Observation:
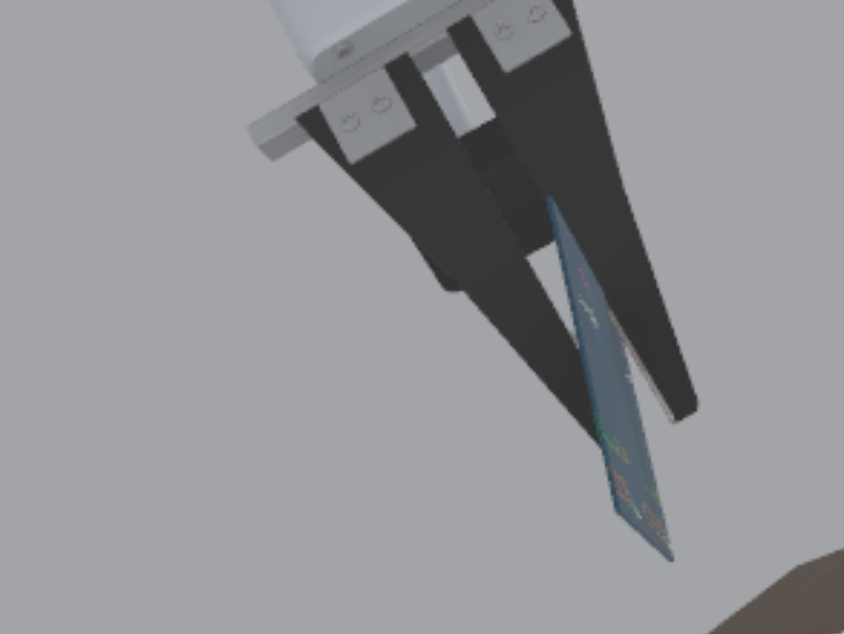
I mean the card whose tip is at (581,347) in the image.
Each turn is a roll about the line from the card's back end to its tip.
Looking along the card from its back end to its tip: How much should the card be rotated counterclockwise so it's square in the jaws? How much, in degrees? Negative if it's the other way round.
-16.9

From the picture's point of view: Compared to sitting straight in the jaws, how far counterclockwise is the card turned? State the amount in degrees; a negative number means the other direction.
-16.9
